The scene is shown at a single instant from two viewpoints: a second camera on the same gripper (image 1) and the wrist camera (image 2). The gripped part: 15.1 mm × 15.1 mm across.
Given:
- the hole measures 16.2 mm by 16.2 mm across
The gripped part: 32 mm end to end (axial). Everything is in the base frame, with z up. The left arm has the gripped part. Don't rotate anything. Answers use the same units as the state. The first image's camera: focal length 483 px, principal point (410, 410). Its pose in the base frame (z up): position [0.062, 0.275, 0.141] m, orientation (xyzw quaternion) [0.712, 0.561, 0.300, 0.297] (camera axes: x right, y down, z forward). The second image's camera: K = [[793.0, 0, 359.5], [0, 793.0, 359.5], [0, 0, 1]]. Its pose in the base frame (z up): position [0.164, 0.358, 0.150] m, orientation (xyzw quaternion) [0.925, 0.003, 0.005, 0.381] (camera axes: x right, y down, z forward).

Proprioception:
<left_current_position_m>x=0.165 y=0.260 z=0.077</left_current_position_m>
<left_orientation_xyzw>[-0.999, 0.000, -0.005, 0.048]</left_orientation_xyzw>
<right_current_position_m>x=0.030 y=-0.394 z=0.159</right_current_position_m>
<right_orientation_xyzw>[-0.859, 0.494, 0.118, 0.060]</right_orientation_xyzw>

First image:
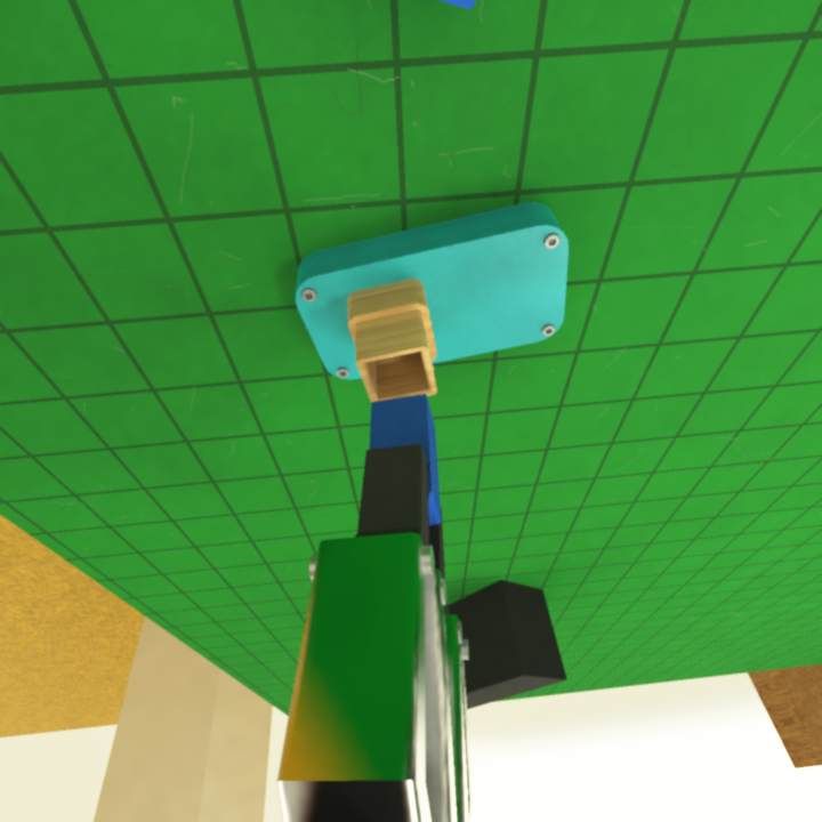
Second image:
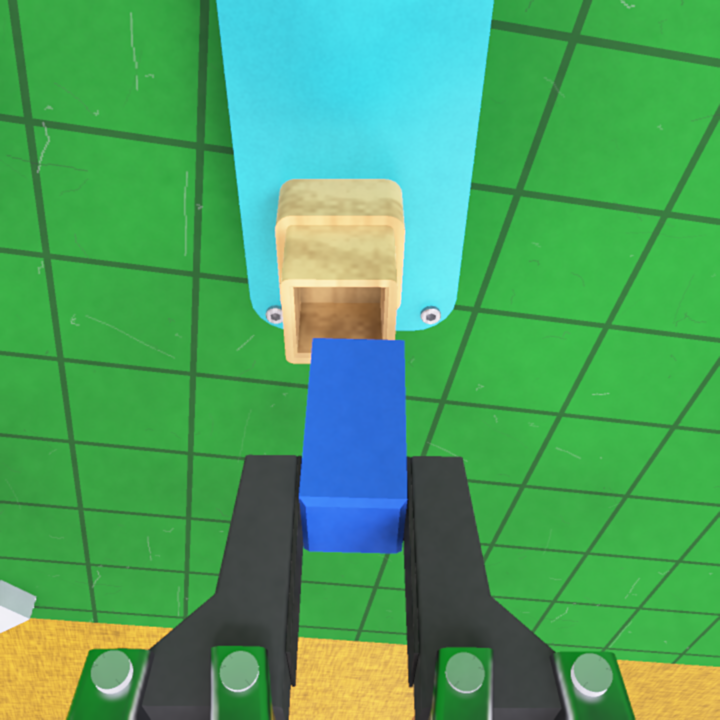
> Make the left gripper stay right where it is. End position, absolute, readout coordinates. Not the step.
x=0.165 y=0.260 z=0.077
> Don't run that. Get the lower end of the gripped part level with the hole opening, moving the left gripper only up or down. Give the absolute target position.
x=0.165 y=0.260 z=0.066
